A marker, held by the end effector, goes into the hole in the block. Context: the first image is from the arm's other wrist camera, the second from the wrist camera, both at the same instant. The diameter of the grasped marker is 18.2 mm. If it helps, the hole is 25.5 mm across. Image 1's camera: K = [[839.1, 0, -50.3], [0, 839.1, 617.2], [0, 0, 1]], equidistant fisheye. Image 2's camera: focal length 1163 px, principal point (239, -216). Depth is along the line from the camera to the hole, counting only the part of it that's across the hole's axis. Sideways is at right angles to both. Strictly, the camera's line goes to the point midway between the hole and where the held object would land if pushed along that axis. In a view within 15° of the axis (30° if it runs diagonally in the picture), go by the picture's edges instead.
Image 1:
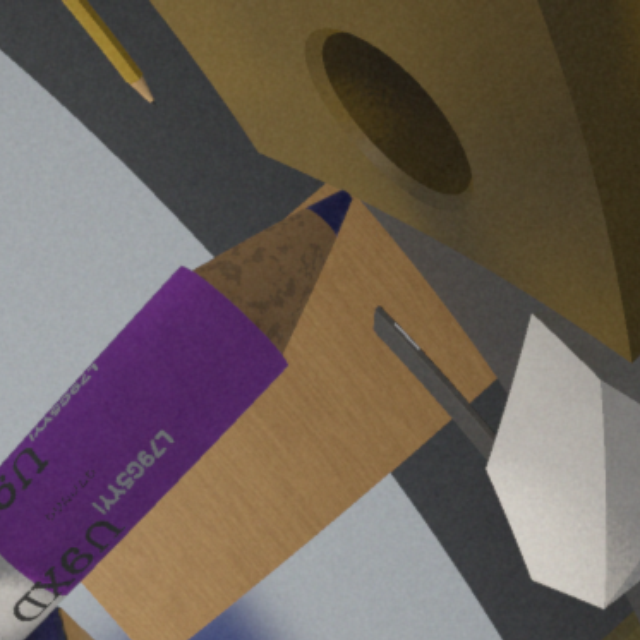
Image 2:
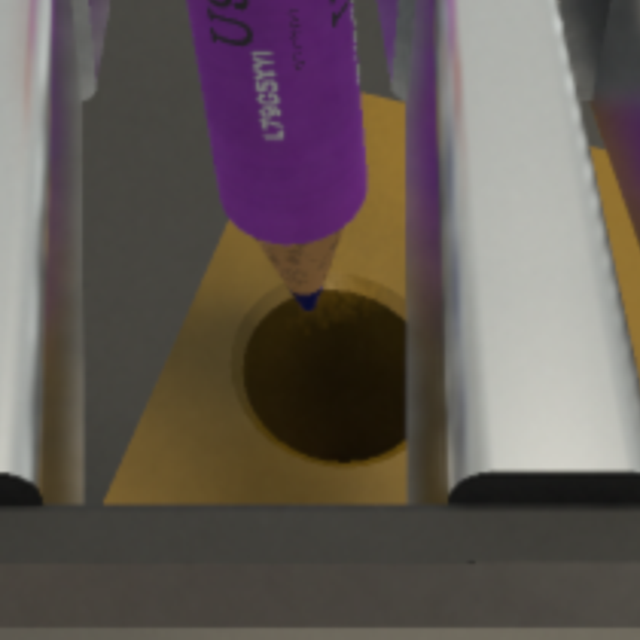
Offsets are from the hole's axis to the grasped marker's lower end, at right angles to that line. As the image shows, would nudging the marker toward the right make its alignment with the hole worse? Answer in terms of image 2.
No
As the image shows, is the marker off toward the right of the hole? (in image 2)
No
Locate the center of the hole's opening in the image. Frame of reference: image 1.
(387, 121)
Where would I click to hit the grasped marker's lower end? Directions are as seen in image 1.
(347, 194)
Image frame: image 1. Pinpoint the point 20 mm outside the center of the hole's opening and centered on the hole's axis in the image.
(278, 213)
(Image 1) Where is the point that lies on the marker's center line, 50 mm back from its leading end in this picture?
(87, 473)
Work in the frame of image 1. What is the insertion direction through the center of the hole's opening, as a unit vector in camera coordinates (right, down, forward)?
[0.71, -0.62, -0.34]
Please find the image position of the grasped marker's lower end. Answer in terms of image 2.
(308, 304)
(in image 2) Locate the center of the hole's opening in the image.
(336, 362)
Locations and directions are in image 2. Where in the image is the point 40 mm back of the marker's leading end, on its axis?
(279, 71)
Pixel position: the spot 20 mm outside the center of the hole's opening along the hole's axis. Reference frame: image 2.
(342, 260)
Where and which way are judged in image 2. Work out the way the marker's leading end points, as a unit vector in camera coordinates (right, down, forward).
[0.11, 0.88, 0.46]
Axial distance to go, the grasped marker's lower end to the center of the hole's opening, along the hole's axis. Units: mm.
11 mm
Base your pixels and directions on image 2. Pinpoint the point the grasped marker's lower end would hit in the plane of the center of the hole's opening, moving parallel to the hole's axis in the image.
(306, 357)
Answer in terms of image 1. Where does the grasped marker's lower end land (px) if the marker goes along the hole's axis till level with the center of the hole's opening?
(402, 147)
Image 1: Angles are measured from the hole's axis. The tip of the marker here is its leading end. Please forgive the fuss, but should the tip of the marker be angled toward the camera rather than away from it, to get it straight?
No
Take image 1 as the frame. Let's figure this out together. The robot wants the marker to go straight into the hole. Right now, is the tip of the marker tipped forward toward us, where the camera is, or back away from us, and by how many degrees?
Forward toward us, 2 degrees.
